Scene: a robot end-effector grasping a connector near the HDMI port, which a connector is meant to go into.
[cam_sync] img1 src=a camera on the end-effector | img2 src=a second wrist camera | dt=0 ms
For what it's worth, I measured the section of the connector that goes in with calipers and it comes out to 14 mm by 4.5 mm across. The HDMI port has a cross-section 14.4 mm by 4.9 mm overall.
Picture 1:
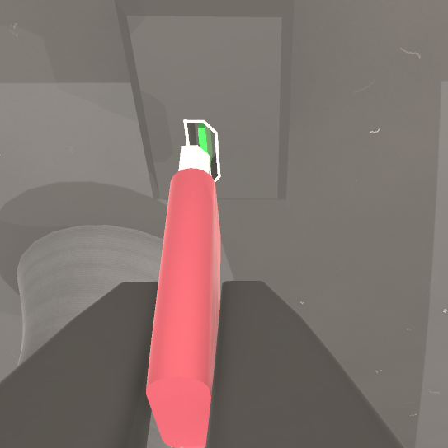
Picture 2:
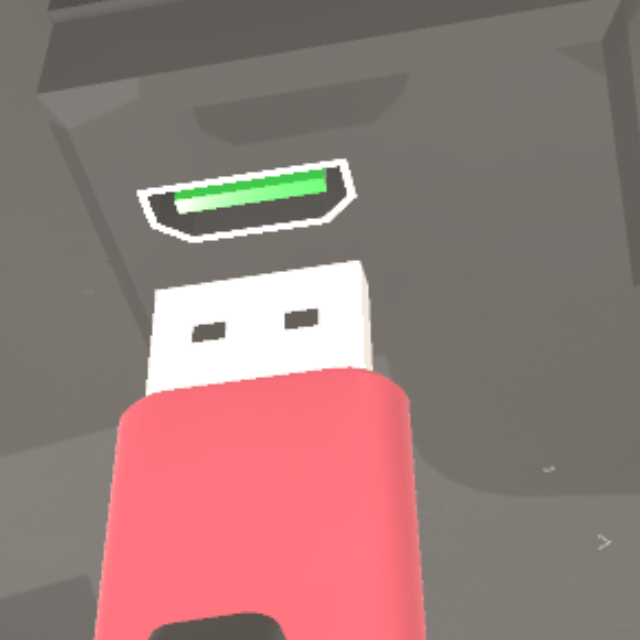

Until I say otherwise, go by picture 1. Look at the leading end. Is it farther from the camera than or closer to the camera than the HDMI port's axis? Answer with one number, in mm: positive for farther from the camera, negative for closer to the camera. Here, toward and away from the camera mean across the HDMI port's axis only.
-1.4

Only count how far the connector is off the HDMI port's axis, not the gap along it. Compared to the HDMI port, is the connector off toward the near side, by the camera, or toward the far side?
Toward the near side, 1.4 mm.
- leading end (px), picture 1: (199, 177)
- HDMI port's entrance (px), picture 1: (203, 155)
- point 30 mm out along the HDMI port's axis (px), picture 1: (187, 270)
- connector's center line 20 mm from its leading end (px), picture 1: (194, 258)
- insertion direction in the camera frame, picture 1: [-0.02, -0.71, 0.70]
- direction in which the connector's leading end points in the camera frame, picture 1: [-0.07, -0.71, 0.70]
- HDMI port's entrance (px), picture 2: (249, 203)
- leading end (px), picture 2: (265, 293)
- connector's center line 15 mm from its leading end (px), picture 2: (260, 497)
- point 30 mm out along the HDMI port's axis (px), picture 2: (230, 593)
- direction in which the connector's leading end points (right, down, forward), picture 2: [0.03, -0.63, 0.78]
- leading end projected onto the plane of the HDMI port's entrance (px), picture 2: (268, 201)
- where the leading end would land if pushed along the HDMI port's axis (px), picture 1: (203, 149)

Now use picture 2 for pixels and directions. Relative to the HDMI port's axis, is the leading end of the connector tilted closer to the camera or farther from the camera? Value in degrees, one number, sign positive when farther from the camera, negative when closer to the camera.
-3

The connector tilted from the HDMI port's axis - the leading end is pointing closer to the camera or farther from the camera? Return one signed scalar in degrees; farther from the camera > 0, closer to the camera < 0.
-3

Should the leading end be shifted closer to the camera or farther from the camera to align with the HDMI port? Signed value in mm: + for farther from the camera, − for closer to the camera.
0.3
